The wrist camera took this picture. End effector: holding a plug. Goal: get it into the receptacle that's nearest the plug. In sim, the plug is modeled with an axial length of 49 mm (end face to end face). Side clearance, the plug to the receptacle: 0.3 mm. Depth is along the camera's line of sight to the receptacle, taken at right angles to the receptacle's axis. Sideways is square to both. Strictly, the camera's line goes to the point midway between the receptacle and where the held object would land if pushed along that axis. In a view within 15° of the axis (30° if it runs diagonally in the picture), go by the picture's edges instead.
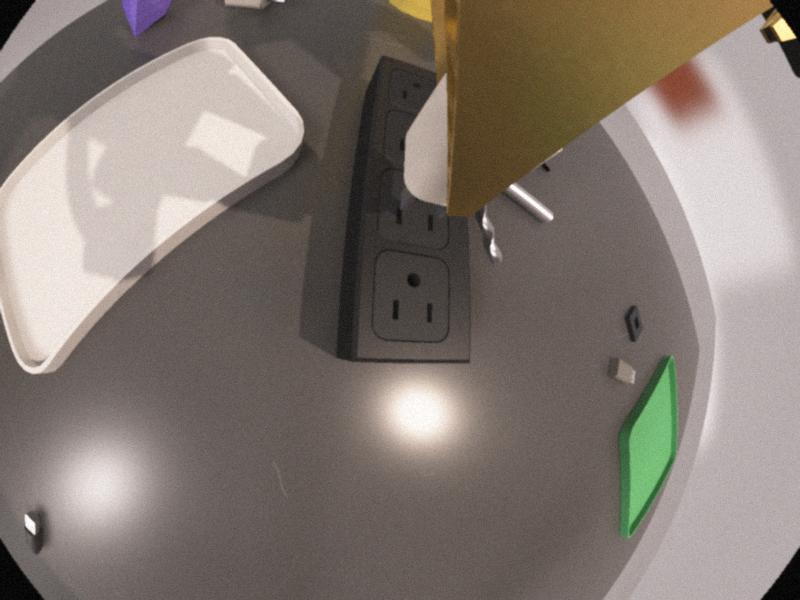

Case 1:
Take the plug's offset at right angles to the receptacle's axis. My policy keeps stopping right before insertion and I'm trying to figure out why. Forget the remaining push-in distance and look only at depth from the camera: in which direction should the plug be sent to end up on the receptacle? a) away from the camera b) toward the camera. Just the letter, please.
a
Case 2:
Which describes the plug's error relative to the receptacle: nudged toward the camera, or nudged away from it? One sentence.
It's nudged toward the camera.
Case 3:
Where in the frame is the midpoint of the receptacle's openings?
(415, 207)
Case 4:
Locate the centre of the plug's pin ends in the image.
(421, 192)
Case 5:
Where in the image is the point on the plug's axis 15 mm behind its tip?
(442, 169)
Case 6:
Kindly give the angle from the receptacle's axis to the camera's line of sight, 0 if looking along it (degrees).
37 degrees
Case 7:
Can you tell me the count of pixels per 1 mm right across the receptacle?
2.6
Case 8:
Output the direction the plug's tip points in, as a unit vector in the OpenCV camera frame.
[-0.35, 0.16, 0.92]
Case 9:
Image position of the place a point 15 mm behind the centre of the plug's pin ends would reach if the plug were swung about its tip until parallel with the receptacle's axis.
(443, 168)
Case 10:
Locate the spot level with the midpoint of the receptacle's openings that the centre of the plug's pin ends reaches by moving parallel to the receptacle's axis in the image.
(404, 210)
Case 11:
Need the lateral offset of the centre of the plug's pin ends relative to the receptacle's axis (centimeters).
0.5 cm
